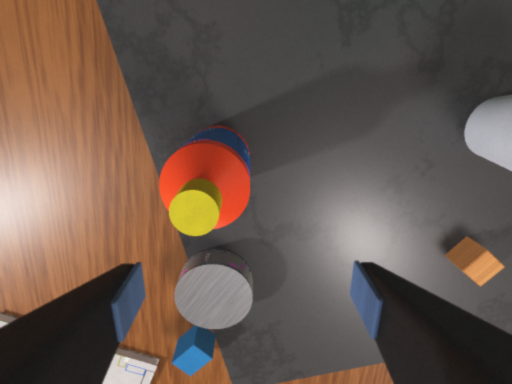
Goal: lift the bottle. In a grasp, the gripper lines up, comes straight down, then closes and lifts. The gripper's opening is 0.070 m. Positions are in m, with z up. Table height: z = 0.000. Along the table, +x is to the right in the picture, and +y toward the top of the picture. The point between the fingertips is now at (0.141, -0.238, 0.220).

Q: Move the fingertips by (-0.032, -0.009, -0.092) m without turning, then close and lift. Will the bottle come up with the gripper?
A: Yes

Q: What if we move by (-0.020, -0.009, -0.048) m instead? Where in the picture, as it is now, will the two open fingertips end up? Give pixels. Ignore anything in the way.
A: (136, 237) and (277, 236)

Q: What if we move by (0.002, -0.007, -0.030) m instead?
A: (173, 251) and (331, 250)

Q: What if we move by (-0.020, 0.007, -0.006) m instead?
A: (88, 254) and (291, 252)

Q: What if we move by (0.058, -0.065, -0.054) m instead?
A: (289, 318) and (408, 317)
